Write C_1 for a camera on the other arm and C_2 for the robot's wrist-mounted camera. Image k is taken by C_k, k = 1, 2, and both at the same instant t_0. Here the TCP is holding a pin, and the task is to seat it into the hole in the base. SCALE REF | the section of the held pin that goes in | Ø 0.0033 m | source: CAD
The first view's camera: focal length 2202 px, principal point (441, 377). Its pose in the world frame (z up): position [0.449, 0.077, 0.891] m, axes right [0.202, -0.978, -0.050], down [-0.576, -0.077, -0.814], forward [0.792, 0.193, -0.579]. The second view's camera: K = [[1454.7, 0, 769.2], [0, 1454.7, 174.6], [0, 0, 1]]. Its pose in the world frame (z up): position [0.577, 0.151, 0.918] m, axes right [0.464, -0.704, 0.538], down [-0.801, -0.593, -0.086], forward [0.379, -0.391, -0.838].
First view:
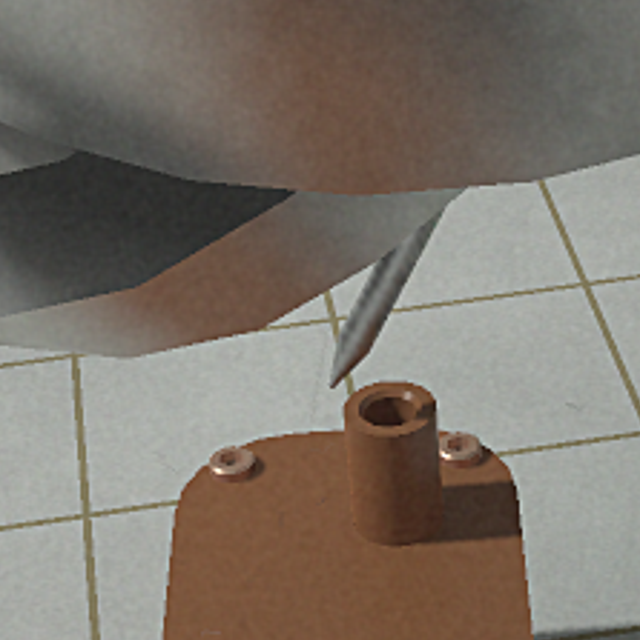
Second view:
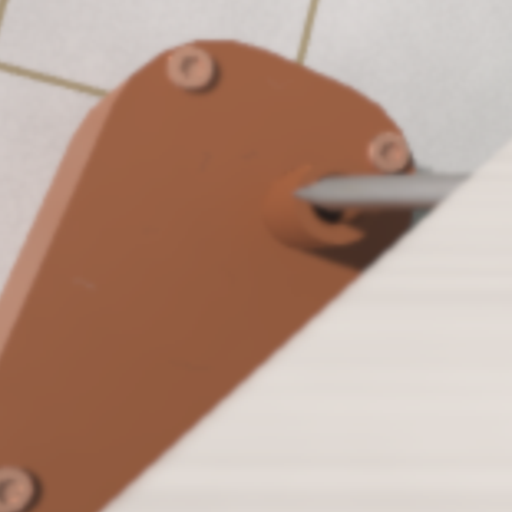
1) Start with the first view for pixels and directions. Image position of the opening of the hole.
(389, 407)
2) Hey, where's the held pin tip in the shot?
(331, 387)
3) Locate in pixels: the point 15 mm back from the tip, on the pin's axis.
(401, 252)
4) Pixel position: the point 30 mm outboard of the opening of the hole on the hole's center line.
(367, 128)
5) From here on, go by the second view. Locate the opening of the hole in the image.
(338, 200)
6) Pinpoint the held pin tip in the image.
(294, 194)
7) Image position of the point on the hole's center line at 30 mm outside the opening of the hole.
(440, 176)
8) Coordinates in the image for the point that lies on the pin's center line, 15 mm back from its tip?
(414, 191)
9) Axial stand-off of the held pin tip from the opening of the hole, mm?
4.0 mm
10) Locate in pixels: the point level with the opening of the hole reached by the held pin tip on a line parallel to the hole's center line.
(284, 197)
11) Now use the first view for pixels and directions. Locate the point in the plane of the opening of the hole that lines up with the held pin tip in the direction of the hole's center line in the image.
(334, 422)
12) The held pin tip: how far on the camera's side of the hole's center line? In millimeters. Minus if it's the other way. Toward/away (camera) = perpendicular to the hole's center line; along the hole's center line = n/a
1.5
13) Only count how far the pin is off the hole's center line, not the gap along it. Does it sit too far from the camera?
No.
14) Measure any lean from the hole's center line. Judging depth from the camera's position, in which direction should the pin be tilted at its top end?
Toward the camera's position
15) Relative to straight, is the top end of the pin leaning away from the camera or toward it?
It leans 8 degrees away from the camera.
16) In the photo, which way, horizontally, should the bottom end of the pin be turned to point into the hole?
Right
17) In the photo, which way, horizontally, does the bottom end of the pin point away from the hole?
Left
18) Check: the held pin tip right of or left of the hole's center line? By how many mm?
Left, 5.3 mm
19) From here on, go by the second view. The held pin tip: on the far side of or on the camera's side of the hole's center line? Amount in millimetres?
Camera's side, 5.2 mm
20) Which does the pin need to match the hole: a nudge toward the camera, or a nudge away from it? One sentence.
It needs a nudge away from the camera.
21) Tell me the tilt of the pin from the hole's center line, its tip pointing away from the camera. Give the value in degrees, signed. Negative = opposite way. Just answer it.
-29
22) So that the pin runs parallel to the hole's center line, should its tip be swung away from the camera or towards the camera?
Away
